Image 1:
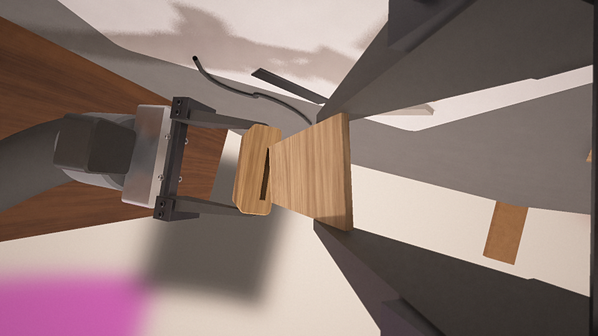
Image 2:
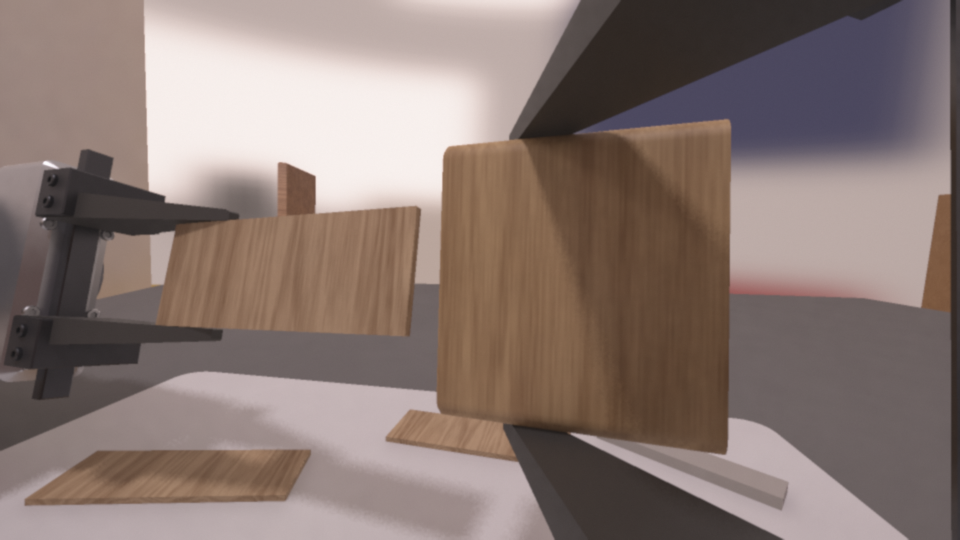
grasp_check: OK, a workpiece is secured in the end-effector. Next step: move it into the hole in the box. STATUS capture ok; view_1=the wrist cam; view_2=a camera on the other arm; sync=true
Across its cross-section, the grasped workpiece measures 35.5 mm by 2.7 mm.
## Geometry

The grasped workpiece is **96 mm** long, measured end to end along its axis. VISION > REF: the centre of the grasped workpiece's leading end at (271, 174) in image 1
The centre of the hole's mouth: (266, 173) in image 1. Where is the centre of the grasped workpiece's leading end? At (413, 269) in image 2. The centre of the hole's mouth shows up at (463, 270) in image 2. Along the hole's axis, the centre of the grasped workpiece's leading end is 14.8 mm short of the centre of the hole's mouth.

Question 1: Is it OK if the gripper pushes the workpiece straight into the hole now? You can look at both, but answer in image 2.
Not yet. Roll the workpiece 10° clockwise, as seen from its rear end. Then guide it straight in.
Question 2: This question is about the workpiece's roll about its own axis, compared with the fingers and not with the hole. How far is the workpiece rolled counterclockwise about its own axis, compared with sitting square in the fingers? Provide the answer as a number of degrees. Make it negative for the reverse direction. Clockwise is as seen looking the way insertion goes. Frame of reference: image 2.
4
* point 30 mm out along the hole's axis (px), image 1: (277, 174)
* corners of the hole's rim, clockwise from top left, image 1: (267, 147), (272, 148), (265, 200), (259, 199)
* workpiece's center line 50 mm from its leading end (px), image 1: (297, 173)
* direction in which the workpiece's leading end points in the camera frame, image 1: [-0.33, 0.03, 0.94]
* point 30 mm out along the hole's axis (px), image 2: (365, 269)
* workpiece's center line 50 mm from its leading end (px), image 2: (271, 272)
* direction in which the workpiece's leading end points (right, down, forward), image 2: [0.94, -0.02, -0.35]
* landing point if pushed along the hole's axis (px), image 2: (464, 270)
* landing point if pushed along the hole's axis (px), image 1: (267, 174)
